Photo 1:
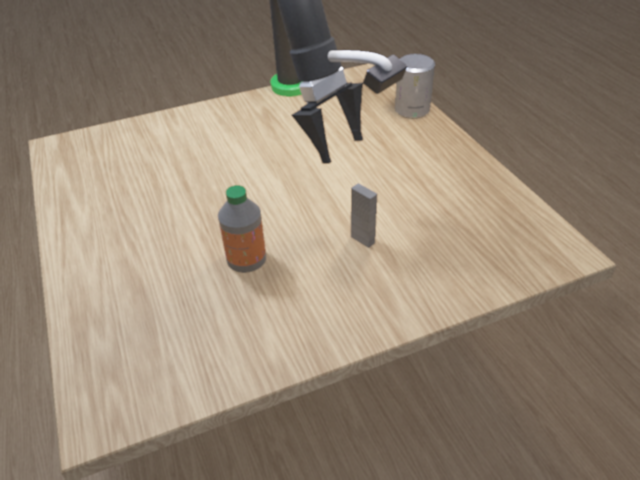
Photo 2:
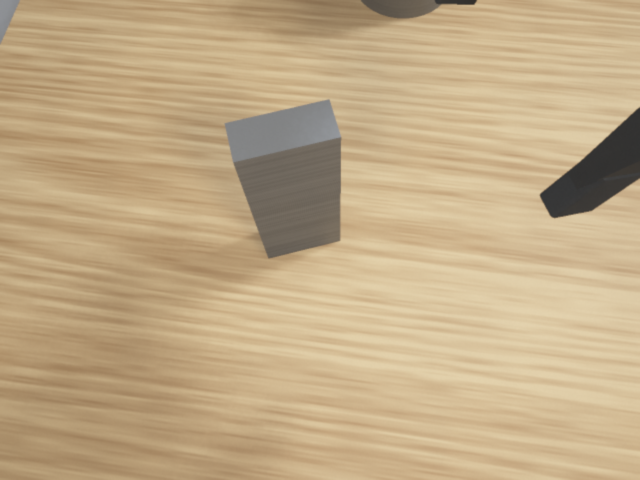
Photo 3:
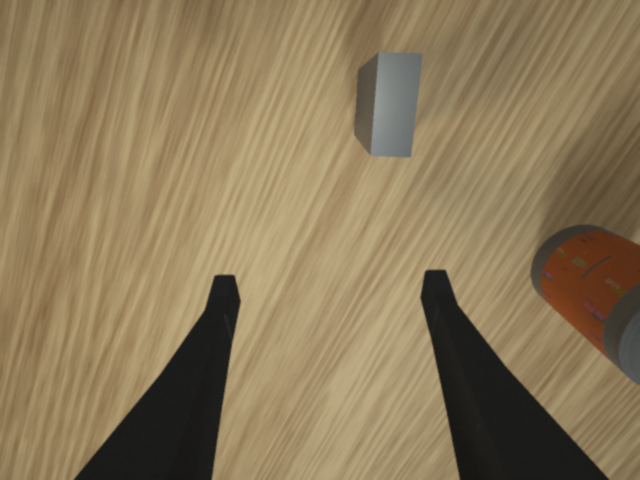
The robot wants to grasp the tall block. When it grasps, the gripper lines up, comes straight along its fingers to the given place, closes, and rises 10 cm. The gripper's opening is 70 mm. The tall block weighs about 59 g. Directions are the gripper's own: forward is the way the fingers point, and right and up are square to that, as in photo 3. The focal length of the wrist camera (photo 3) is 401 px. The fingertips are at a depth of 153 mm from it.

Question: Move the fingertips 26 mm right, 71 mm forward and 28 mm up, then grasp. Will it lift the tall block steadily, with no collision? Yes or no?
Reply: Yes

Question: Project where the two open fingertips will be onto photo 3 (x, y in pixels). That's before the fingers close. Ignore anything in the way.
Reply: [306, 136] and [455, 131]
